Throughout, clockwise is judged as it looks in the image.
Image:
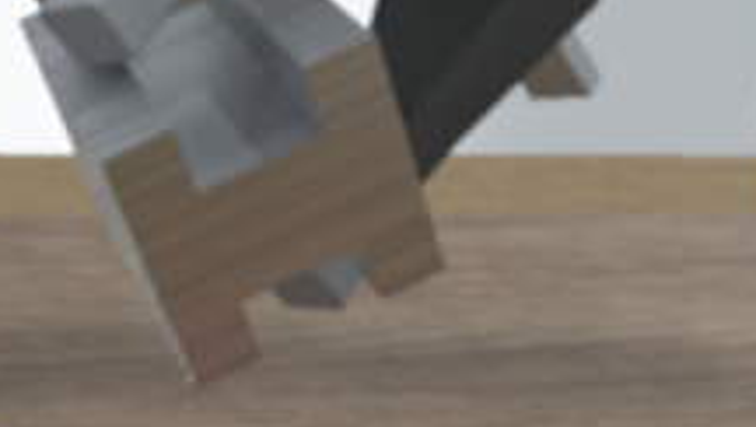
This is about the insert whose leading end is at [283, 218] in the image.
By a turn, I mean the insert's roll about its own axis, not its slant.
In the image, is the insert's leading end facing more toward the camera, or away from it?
Toward
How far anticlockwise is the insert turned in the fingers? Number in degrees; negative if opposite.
-16
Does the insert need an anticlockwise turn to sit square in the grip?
Yes
